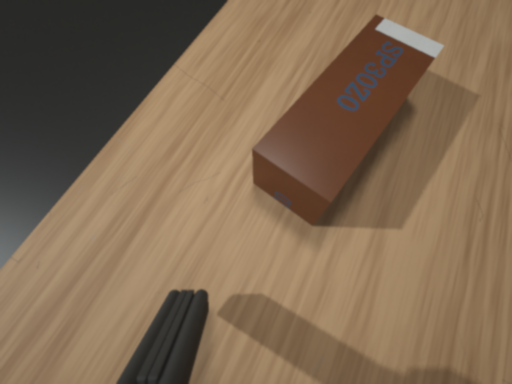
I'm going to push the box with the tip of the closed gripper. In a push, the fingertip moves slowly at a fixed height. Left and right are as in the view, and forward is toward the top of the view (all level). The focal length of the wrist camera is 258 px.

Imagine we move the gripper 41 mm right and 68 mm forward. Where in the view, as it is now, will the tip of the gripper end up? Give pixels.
(287, 149)

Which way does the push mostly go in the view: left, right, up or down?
up

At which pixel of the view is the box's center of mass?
(345, 116)

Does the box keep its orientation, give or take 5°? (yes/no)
no

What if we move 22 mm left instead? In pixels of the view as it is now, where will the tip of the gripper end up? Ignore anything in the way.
(131, 302)
